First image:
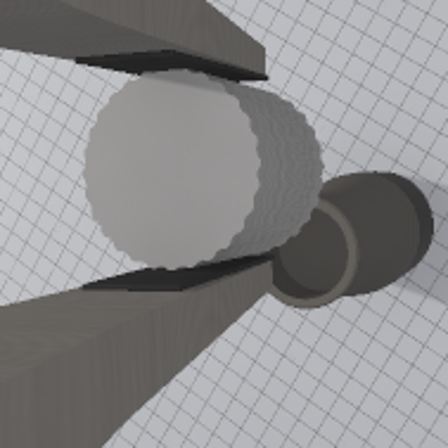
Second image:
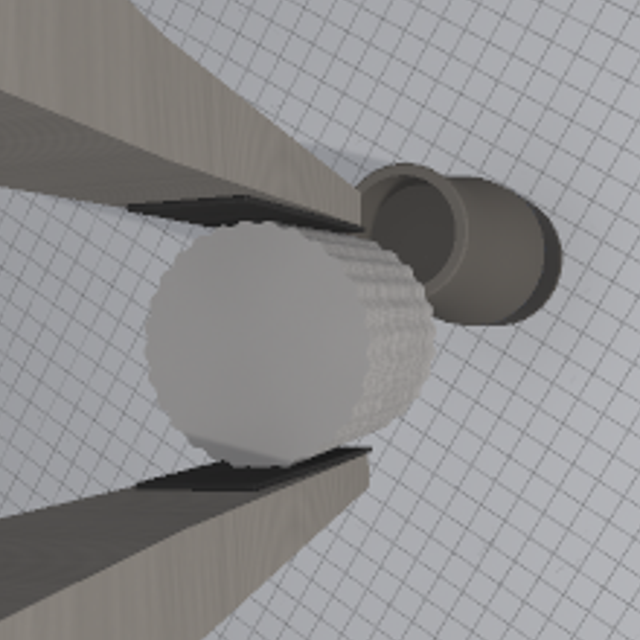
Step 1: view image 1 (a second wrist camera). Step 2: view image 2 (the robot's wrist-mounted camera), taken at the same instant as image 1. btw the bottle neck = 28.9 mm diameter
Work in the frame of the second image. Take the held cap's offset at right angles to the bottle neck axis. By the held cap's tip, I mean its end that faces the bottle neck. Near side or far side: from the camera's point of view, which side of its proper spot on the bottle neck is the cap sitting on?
Near side

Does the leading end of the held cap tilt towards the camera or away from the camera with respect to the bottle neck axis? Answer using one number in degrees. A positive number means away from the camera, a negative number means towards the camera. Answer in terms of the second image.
+2

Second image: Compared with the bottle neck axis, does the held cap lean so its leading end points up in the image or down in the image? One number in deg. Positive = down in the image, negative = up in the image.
-2

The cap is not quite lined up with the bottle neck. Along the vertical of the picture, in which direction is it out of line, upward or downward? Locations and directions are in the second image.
Downward

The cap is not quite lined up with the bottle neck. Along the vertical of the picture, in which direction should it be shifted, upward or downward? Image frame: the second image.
Upward
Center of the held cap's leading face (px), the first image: (246, 170)
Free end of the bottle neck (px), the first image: (303, 252)
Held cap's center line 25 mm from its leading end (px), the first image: (182, 168)
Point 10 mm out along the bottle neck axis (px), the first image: (288, 257)
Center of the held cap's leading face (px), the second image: (339, 336)
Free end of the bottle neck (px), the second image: (400, 232)
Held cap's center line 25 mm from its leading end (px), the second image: (269, 344)
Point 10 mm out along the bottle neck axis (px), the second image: (382, 227)
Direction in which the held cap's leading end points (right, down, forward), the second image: [0.24, -0.03, 0.97]
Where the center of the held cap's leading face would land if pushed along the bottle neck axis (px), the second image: (404, 335)
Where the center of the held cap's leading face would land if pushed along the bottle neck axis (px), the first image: (300, 168)

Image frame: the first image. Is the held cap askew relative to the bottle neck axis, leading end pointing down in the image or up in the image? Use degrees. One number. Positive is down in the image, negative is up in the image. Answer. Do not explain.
+2

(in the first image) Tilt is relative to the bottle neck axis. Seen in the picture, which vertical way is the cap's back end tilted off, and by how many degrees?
Up, 2°
